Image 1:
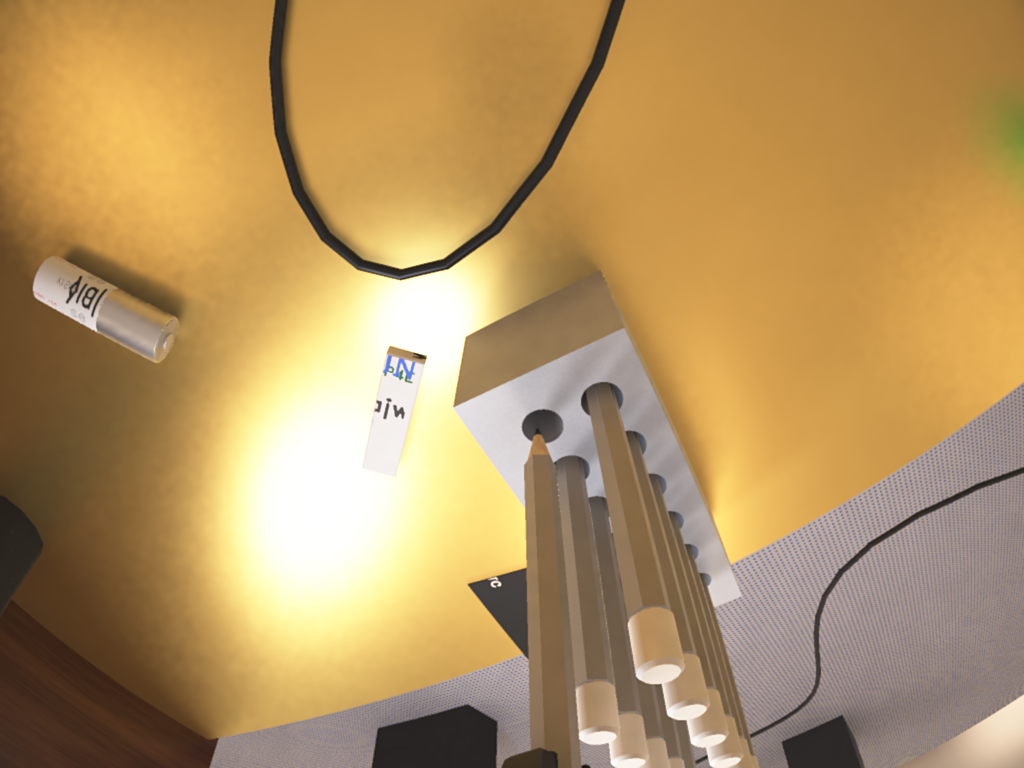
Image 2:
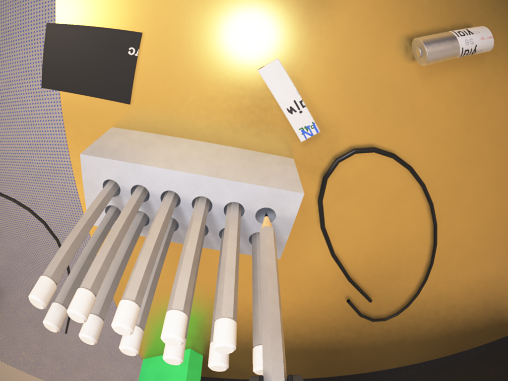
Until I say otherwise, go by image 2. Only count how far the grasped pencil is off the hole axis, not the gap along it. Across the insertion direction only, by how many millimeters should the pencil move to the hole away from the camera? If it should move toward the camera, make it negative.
+1.8 mm
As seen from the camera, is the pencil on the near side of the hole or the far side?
near
